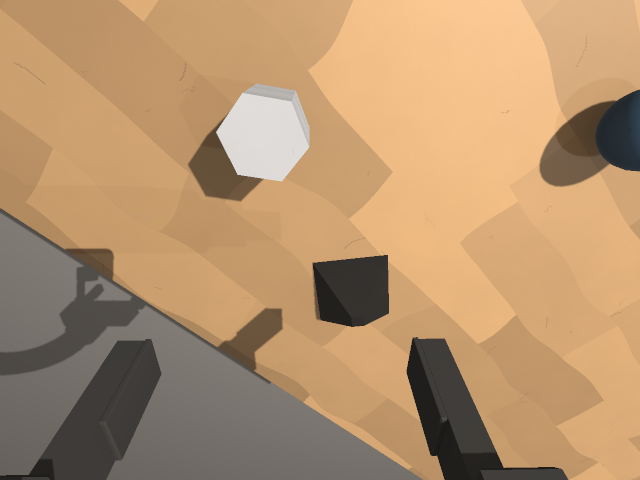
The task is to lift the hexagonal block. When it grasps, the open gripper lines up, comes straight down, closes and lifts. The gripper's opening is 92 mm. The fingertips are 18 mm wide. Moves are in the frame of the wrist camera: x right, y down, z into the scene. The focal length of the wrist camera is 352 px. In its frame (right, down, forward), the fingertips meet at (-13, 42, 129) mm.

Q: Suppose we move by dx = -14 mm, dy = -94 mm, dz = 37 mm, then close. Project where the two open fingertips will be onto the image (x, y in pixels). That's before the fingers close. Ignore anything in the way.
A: (164, 129) and (360, 131)

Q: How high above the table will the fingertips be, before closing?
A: 23 mm

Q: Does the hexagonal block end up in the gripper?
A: Yes

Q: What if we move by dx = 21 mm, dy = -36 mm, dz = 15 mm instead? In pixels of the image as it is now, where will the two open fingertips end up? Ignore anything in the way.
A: (226, 255) and (450, 255)
